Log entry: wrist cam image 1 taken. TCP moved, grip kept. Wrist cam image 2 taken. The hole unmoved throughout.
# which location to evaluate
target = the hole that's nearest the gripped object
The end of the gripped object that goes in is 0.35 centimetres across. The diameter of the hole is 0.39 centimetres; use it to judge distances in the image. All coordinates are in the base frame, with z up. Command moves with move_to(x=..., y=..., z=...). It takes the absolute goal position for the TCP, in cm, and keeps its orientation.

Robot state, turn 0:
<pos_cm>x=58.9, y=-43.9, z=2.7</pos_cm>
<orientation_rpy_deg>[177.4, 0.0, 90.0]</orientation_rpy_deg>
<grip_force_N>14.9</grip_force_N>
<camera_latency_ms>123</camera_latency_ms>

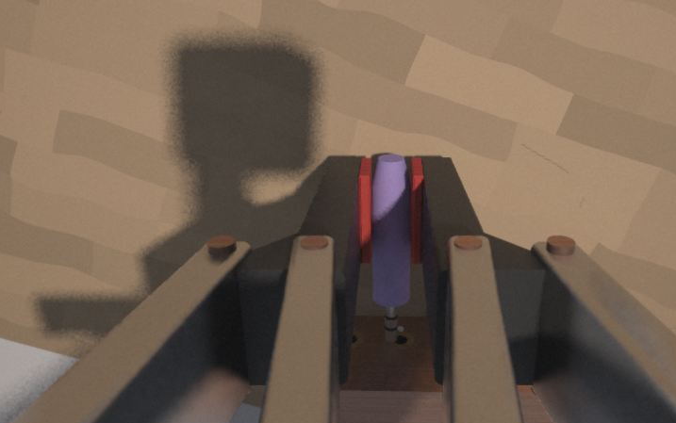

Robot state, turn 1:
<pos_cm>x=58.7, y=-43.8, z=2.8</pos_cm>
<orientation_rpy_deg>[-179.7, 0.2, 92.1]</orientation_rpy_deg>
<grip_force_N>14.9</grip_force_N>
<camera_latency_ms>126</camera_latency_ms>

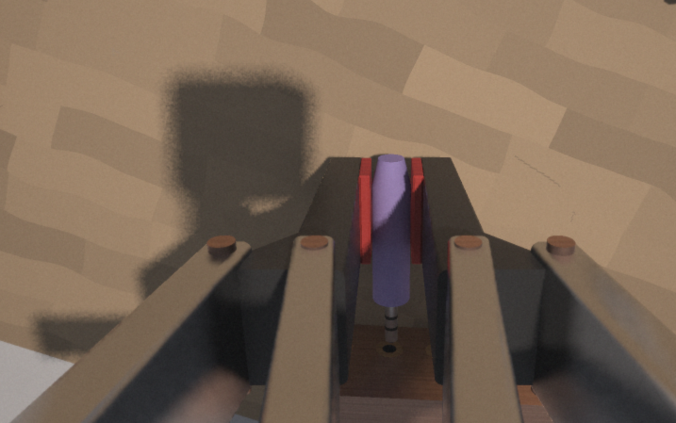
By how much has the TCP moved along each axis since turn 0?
x=-0.2, y=0.1, z=0.1
